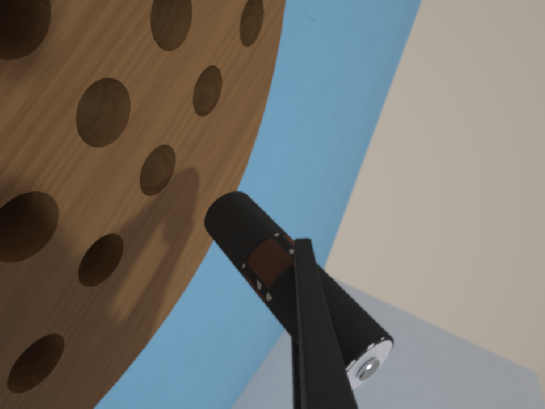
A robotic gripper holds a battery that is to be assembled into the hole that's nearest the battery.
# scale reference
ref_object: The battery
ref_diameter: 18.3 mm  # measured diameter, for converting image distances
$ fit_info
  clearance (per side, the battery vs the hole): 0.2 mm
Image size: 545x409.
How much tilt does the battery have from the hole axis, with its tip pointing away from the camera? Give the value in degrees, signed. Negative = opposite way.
23.6
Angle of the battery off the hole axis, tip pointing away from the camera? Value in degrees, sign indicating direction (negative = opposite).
23.6
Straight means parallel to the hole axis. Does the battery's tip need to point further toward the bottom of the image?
Yes
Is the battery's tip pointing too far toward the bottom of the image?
No
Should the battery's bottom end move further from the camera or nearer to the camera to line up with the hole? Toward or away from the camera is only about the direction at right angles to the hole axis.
Nearer
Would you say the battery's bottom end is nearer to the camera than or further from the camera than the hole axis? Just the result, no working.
Further
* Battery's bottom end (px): [228, 214]
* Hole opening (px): [158, 170]
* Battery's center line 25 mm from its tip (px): [270, 260]
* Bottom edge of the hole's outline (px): [147, 195]
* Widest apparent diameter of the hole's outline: 55 px
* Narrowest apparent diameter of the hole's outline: 31 px
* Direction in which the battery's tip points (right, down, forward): [-0.56, -0.53, 0.64]
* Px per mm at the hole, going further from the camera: 1.7
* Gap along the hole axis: 27.8 mm
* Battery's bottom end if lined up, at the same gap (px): [227, 201]
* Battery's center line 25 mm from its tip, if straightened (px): [295, 244]
